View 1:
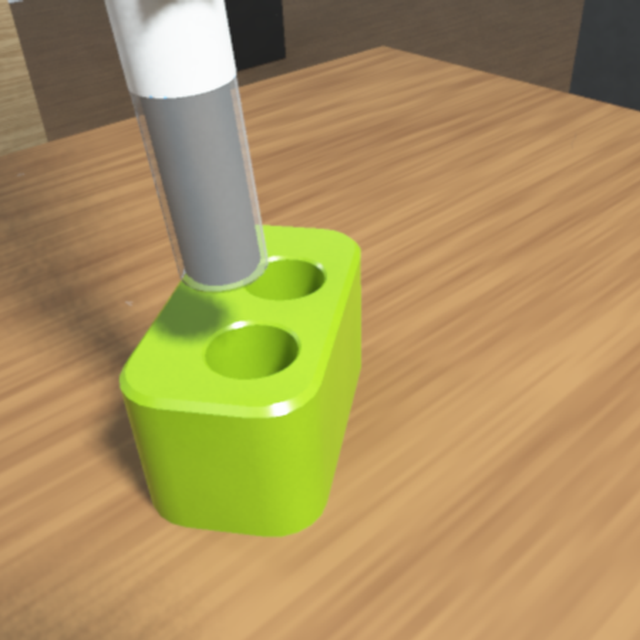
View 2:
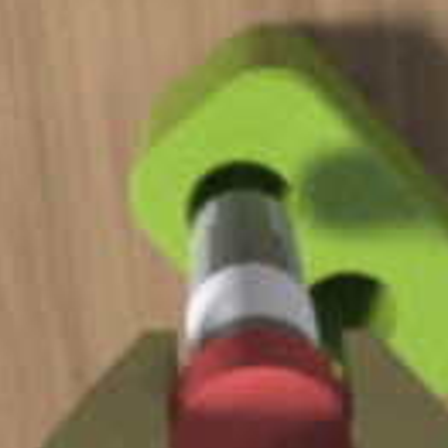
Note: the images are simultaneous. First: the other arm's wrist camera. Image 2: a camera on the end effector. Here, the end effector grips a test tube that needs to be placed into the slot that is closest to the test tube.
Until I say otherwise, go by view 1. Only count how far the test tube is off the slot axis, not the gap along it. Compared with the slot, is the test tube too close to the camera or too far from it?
Too close
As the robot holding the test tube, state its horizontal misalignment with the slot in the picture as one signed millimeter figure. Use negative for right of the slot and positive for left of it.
+3.0 mm
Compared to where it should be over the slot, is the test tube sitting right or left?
left
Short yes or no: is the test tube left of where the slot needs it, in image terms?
Yes
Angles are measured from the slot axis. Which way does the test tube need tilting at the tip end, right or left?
Left
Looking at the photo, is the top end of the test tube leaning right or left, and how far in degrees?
Left, 4°
